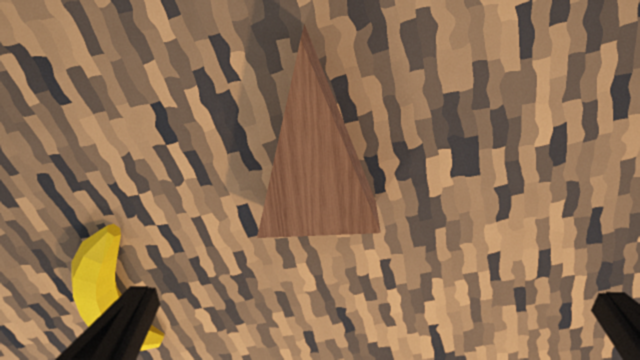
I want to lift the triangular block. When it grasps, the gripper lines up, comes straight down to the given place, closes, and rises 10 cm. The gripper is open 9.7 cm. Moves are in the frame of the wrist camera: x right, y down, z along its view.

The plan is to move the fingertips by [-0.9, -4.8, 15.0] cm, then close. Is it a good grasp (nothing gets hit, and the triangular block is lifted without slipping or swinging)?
Yes.

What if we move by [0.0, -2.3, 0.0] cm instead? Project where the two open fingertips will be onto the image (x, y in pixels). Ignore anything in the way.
[158, 194] and [592, 198]

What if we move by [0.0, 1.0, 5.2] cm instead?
[213, 283] and [497, 286]

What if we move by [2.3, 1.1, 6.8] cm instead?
[284, 275] and [540, 279]

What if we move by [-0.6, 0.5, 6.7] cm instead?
[207, 261] and [465, 264]

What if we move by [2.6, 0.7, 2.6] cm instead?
[283, 294] and [629, 299]

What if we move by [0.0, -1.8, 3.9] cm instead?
[204, 205] and [515, 207]
